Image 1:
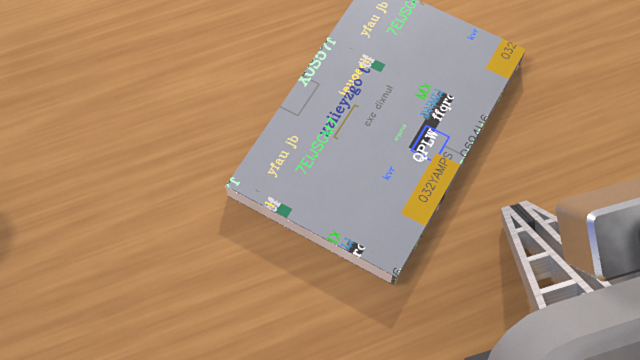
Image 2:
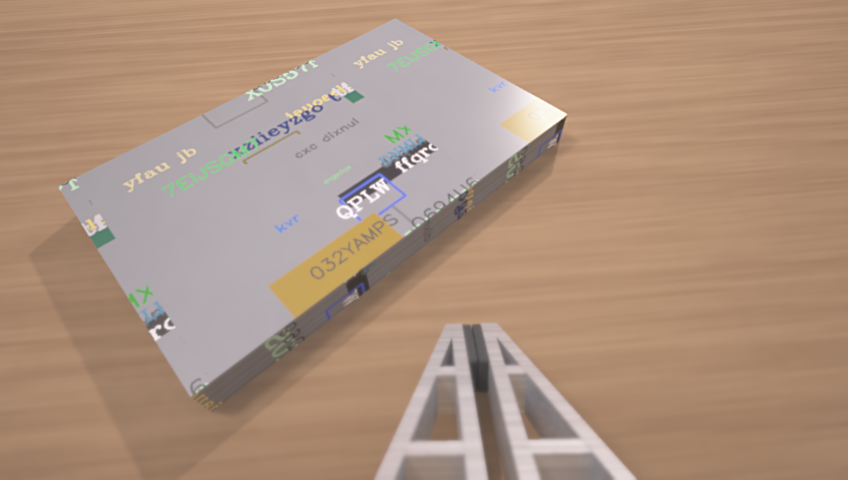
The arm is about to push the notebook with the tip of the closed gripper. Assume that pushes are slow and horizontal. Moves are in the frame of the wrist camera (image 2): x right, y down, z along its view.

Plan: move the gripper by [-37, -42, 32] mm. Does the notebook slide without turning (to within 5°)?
Yes

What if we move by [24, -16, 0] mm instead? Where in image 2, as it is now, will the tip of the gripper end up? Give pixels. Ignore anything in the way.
[563, 274]

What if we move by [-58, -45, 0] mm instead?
[242, 163]
